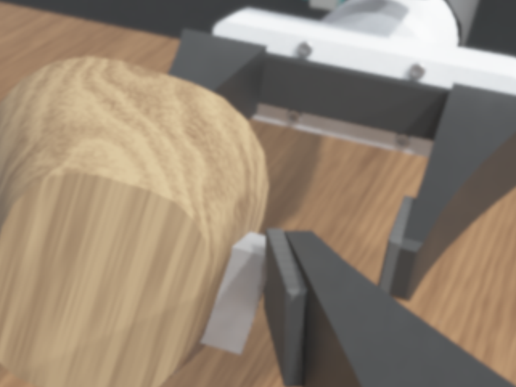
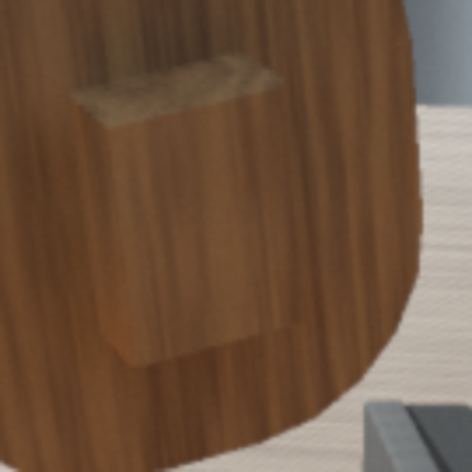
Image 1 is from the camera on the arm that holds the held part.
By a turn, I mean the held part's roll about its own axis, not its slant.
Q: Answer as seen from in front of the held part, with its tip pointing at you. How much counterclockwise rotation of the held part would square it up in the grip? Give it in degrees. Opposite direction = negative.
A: -17.4

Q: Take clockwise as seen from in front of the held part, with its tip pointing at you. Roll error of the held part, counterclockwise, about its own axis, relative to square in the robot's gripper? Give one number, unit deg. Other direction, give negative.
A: +17.4

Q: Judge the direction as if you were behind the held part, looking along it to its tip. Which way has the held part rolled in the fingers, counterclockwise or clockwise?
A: Clockwise

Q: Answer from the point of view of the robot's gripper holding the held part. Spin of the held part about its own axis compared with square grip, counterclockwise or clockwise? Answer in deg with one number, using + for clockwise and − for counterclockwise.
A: +17.4
